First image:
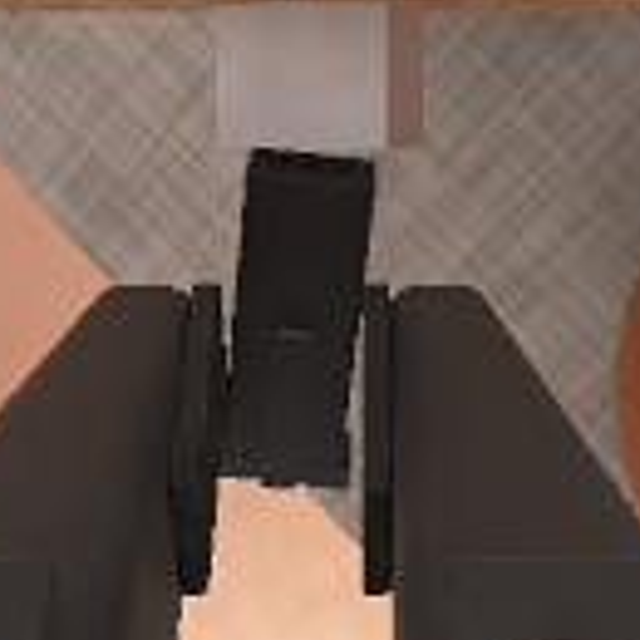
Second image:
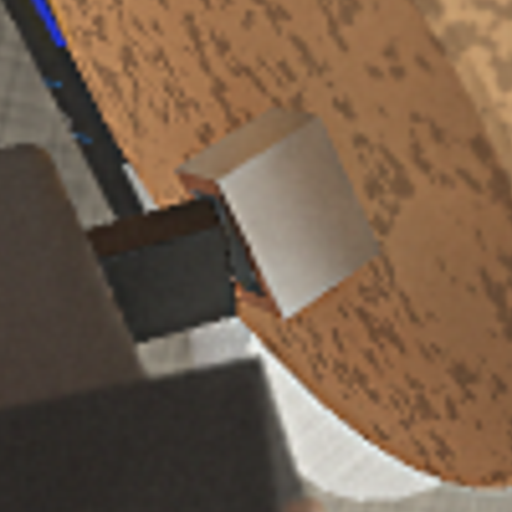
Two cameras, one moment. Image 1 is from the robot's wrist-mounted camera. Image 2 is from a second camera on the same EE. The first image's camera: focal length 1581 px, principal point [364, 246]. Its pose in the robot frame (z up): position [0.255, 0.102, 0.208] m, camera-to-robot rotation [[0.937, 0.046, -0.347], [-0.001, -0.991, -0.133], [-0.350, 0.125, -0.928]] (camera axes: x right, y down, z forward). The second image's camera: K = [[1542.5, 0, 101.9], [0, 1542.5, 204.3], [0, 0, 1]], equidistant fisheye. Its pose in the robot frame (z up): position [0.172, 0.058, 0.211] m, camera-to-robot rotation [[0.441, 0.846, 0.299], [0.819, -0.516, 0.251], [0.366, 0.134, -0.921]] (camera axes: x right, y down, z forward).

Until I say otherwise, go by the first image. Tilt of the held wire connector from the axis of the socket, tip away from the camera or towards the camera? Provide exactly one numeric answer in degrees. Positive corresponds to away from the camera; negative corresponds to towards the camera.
-19
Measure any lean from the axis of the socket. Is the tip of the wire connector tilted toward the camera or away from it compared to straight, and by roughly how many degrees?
Toward the camera, 19°
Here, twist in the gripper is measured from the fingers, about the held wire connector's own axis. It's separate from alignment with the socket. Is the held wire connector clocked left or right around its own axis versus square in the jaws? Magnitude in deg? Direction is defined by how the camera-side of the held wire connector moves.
1 degree left
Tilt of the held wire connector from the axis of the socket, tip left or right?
Right
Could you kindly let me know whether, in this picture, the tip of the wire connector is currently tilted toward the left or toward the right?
The tip is tilted toward the right.
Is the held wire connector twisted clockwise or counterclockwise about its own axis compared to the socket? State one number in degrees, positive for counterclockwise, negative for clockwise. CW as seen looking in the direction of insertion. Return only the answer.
-21
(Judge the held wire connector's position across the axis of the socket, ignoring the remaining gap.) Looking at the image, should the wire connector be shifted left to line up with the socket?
No
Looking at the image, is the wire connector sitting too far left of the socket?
Yes
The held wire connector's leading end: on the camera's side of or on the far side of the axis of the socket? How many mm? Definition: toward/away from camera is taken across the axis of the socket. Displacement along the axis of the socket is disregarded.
2 mm to the camera's side
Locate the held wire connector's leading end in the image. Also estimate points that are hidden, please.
[312, 164]
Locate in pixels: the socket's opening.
[321, 145]
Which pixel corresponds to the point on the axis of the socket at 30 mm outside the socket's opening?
[323, 560]
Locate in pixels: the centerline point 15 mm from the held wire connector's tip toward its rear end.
[292, 351]
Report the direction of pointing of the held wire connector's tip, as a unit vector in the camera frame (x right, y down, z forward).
[0.11, -0.89, -0.45]
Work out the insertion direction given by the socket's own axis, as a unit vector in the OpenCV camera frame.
[0.00, -0.99, -0.13]
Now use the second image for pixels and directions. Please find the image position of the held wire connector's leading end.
[225, 255]
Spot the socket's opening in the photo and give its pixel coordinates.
[228, 243]
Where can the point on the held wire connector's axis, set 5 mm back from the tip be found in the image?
[162, 273]
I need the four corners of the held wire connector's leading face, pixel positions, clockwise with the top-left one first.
[209, 192], [225, 225], [240, 318], [225, 283]
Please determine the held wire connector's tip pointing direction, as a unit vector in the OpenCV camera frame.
[0.96, -0.26, 0.06]
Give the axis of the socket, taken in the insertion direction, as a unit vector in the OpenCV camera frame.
[0.82, -0.52, 0.25]
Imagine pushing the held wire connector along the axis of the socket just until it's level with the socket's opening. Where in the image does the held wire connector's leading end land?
[238, 247]
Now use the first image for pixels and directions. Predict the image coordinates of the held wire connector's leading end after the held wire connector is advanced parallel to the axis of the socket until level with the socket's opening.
[312, 146]
